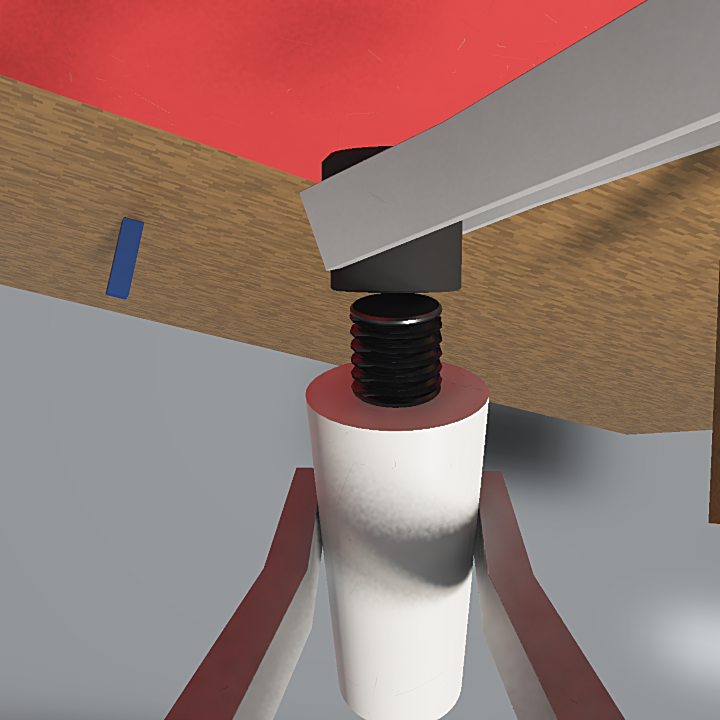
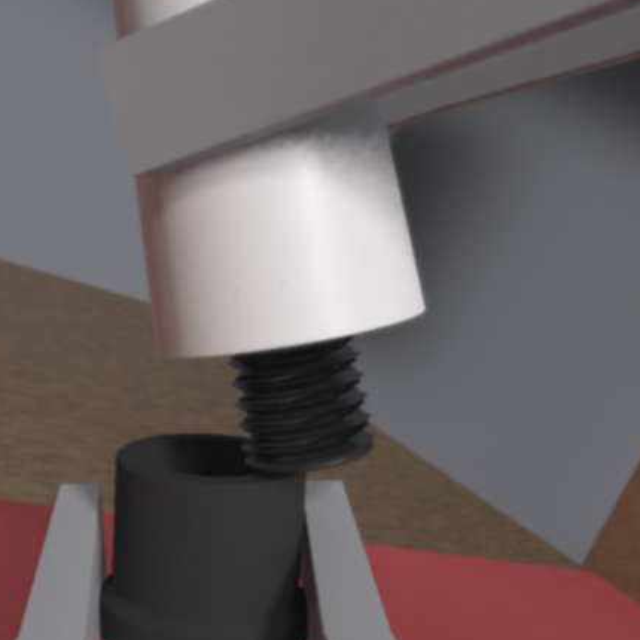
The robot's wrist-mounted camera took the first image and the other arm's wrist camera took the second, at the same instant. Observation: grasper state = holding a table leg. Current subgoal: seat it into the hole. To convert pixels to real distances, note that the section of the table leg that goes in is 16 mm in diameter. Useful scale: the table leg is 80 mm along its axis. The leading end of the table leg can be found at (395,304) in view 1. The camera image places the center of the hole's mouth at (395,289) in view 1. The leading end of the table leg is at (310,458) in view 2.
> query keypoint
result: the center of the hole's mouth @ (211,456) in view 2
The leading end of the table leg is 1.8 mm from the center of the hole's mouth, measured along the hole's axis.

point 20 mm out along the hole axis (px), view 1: (394,397)
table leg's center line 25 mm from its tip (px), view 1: (397,438)
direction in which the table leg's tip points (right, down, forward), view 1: [-0.03, -0.93, -0.36]
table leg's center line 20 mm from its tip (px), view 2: (282,293)
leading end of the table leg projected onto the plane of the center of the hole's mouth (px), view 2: (309,472)
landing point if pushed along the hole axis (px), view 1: (395,293)
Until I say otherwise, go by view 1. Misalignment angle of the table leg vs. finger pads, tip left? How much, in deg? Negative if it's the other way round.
+1.0
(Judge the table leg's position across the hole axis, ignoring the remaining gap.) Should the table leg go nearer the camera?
No
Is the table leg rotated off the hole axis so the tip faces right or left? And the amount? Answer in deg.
1.0° left
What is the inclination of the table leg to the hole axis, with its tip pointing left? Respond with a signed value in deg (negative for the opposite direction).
+1.0
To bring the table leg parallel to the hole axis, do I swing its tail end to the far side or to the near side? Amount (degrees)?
13.2° to the near side
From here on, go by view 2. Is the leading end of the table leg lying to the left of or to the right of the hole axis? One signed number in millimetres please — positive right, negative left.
+12.0
